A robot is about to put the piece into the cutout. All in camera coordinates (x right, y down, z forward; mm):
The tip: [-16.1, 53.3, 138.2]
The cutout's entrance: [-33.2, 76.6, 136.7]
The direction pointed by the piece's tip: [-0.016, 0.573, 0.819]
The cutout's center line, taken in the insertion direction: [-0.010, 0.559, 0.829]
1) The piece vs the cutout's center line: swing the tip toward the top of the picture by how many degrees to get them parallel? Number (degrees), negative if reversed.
1
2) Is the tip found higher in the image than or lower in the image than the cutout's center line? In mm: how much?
20.1 mm higher
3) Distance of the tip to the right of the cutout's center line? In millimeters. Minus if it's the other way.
17.0
